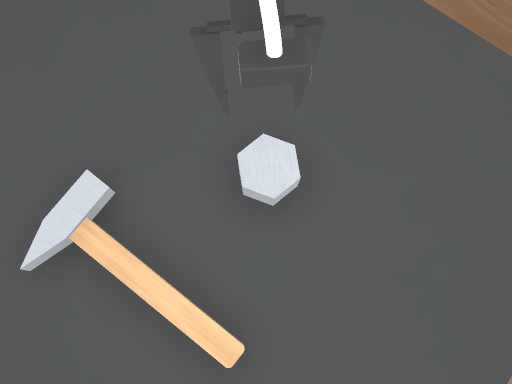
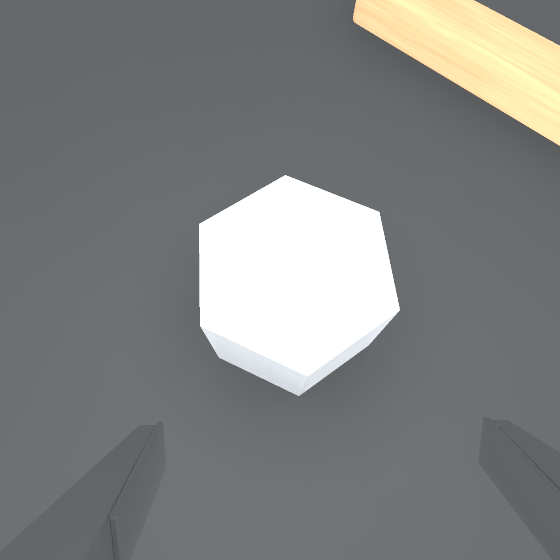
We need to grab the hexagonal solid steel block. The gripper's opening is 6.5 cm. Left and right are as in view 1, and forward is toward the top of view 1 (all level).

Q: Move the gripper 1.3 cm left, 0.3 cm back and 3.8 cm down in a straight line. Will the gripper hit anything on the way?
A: No.
